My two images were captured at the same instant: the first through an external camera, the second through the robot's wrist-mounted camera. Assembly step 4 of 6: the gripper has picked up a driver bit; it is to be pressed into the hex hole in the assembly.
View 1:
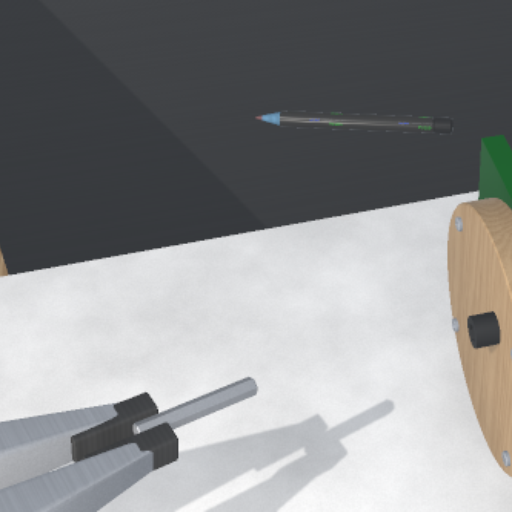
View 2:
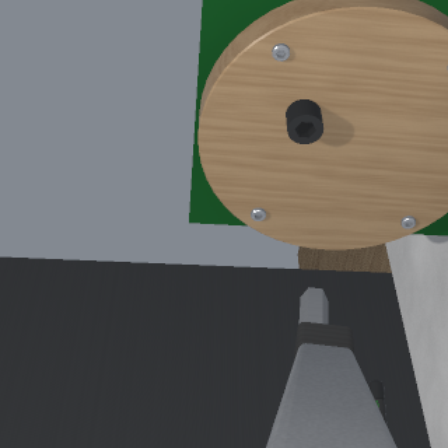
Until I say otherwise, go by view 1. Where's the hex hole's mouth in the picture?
(472, 332)
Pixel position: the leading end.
(253, 385)
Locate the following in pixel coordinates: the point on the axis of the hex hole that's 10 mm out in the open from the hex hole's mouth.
(445, 337)
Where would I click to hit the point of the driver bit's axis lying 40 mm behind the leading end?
(141, 431)
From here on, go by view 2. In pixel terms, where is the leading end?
(314, 298)
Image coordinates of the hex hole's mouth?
(305, 129)
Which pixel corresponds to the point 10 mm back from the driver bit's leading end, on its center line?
(313, 318)
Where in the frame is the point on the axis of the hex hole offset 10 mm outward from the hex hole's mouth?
(307, 148)
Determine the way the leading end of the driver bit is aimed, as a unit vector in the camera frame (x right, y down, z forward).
[0.00, -0.32, 0.95]
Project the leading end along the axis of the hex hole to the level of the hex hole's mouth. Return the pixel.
(293, 109)
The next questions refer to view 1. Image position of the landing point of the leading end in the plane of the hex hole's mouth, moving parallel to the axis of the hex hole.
(478, 339)
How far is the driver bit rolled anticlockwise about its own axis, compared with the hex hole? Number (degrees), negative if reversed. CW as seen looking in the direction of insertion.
0
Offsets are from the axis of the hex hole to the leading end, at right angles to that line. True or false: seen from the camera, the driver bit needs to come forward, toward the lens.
False
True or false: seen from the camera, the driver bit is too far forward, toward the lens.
True
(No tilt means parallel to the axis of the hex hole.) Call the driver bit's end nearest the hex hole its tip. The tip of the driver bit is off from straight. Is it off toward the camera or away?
away
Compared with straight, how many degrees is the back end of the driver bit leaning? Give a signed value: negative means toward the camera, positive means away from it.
-20°
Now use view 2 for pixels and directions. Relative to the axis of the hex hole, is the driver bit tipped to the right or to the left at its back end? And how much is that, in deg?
Left, 3°
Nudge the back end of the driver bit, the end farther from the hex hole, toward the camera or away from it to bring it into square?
Away from it
